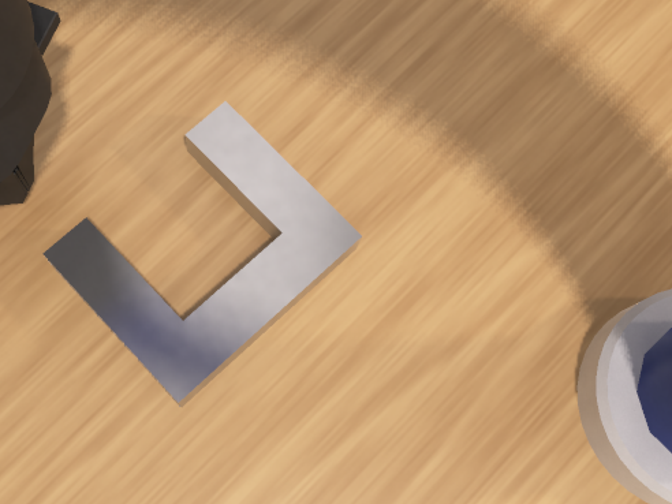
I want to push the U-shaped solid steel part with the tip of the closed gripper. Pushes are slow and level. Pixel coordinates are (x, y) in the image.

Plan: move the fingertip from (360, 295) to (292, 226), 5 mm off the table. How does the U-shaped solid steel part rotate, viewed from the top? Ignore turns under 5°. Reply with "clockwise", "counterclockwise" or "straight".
counterclockwise
